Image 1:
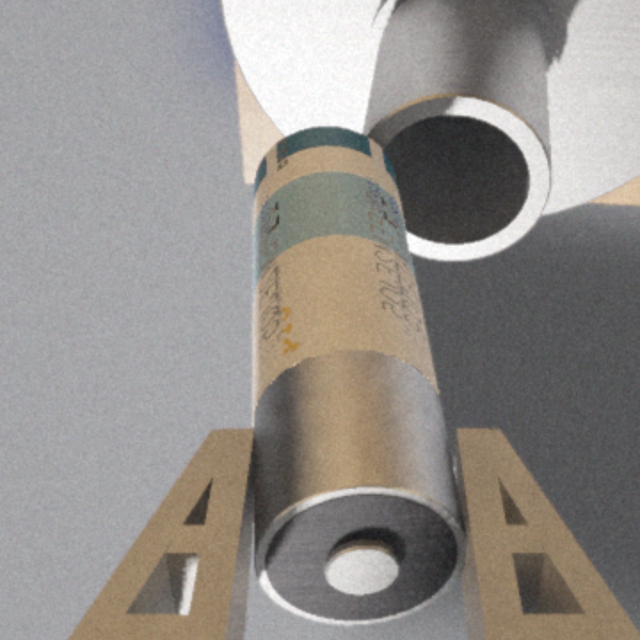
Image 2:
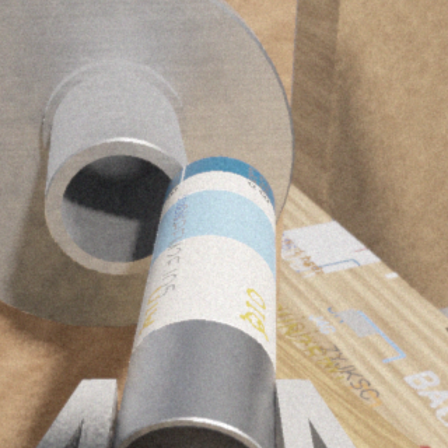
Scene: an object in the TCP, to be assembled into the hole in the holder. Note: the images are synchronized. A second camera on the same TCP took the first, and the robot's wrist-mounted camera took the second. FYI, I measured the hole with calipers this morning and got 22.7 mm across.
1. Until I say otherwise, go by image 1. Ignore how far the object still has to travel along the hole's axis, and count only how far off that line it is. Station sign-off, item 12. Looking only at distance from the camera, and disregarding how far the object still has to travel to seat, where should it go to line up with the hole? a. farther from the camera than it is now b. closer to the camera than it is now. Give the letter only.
b
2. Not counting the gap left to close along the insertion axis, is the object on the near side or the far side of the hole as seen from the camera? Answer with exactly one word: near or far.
far
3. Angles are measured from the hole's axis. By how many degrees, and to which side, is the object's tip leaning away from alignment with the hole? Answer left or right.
10 degrees, left
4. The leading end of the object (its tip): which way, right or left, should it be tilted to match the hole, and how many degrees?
Right, 10°
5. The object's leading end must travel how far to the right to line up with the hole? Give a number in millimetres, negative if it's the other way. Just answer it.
+18.4
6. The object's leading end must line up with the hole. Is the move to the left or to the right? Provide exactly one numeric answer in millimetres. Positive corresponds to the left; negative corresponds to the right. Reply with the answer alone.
-18.4
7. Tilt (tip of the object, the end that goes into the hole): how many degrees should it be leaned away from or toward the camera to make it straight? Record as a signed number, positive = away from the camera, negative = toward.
-4°
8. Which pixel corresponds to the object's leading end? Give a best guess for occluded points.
x=324, y=188
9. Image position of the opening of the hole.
x=452, y=183
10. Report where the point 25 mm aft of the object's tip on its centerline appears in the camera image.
x=334, y=288
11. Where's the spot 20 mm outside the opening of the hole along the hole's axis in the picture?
x=446, y=266
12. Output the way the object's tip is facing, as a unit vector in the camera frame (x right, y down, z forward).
[-0.07, -0.64, 0.76]
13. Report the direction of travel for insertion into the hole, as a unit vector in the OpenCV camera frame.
[0.11, -0.67, 0.73]
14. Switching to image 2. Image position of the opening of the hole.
x=121, y=210
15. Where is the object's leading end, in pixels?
x=219, y=206
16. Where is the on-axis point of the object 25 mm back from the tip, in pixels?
x=212, y=279
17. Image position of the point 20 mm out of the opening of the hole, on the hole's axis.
x=125, y=263
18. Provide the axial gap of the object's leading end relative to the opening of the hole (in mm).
1.9 mm
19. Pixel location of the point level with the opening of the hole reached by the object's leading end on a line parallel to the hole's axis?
x=218, y=201
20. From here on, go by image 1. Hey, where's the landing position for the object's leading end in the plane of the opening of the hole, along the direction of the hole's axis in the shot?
x=326, y=181
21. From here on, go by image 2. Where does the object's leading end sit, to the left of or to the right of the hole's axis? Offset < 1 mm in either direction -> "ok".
Right
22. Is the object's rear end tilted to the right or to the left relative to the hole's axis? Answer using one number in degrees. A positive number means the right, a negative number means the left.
-11
